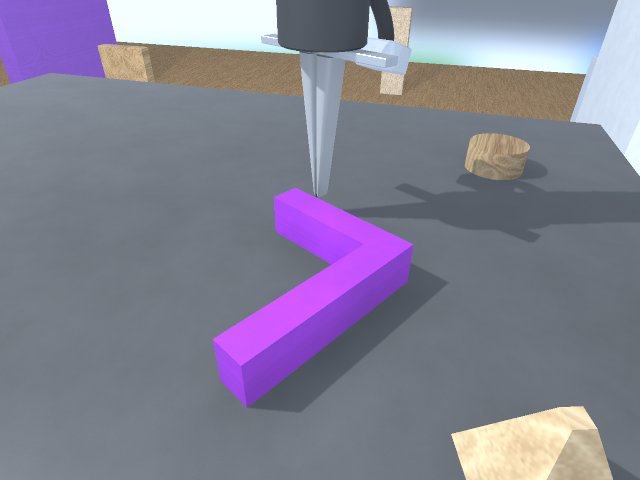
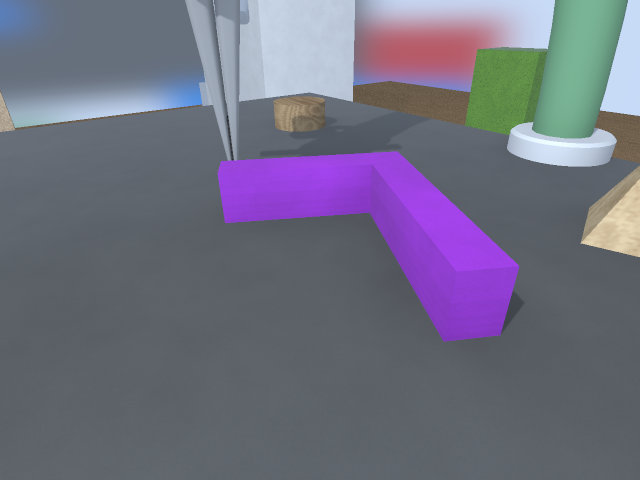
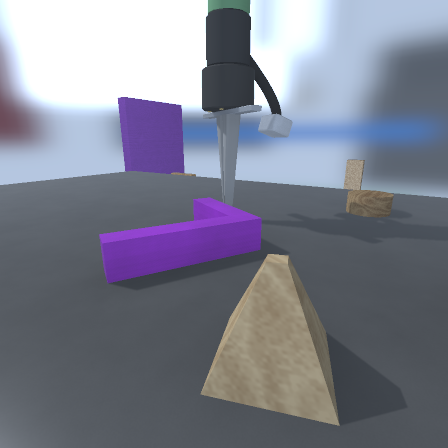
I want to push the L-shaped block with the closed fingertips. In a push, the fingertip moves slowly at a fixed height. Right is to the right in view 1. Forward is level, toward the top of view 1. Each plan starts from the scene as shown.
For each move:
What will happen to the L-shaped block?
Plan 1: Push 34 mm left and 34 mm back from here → It slides, and turns counterclockwise by about 15° (seen from above).
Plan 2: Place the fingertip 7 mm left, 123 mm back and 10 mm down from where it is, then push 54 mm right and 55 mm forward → It slides along with almost no turn.
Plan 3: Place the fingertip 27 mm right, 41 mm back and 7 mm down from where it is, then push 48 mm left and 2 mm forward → It slides, and turns counterclockwise by about 15° (seen from above).
